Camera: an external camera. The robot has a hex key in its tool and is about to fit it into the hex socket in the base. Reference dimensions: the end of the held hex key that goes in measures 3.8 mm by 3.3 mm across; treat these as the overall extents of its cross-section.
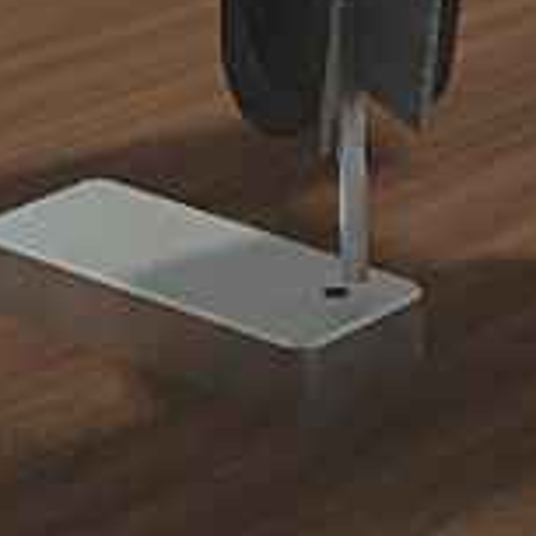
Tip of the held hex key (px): [355, 282]
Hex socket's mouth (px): [336, 292]
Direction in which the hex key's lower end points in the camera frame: [0.01, 0.97, 0.23]
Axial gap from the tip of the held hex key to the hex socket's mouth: 2.6 mm
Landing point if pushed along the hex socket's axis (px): [354, 298]
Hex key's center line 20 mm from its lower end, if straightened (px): [357, 151]
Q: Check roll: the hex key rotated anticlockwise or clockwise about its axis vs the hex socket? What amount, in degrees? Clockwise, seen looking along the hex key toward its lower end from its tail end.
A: Unclear from this view: probably between 33.0 degrees clockwise and 29.0 degrees anticlockwise. I'd look again from closer, or from another side.
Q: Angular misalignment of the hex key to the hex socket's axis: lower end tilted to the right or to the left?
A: Right
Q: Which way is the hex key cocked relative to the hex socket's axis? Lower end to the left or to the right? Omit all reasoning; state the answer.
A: Right
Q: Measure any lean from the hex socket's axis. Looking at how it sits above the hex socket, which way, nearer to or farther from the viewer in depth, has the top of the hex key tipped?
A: Away from the viewer
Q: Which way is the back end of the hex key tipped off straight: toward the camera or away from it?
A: The back end is tipped away from the camera.
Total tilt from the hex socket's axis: 11.7 degrees
